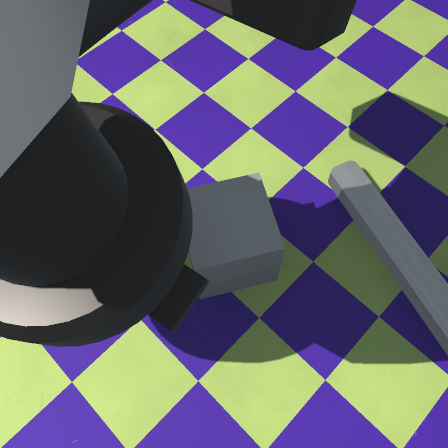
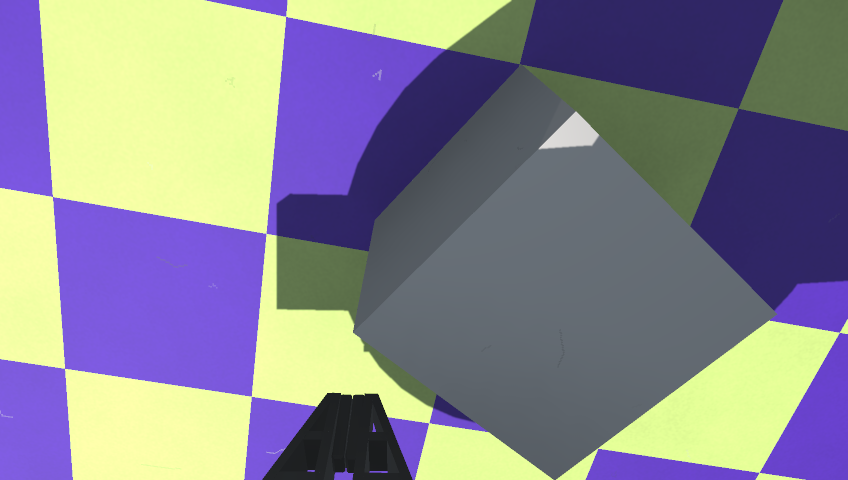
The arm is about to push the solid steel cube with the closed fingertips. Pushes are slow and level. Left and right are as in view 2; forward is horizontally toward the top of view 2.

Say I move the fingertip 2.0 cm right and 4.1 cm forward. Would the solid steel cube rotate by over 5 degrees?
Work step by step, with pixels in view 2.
The push goes from (353, 401) to (458, 211).
In view 2, it goes mostly up.
The center of mass is at (536, 257). Projected to the push's height, it's at (528, 237).
The push's line passes left of the center of mass.
Pushing up, left of the center of mass, turns it clockwise.
Answer: Yes.
